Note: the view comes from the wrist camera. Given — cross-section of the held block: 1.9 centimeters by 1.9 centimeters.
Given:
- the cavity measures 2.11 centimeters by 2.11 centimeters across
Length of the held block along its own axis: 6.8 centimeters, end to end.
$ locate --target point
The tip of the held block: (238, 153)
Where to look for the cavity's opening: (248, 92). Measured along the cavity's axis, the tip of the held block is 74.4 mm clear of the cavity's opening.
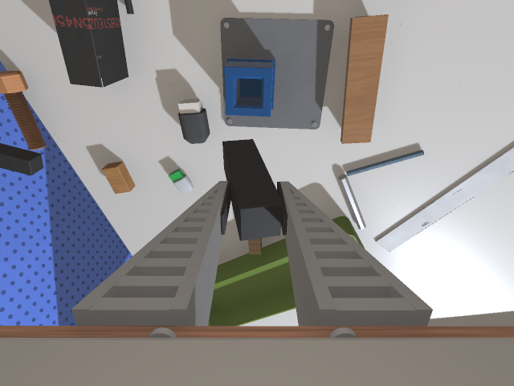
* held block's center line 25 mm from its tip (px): (244, 173)
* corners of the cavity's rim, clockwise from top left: (235, 78), (261, 79), (260, 106), (235, 105)
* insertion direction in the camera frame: [0.06, -0.53, 0.84]
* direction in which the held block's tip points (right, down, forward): [-0.20, -0.56, 0.80]
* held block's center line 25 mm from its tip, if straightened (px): (232, 172)
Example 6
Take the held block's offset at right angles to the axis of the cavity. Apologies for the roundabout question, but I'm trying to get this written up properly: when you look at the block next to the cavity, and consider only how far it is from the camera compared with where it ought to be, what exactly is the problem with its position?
It's too far from the camera
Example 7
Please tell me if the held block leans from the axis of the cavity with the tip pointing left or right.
left
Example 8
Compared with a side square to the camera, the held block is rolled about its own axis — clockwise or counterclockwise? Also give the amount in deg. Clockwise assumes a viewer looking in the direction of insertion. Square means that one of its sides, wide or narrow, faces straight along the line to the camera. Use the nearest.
15° clockwise
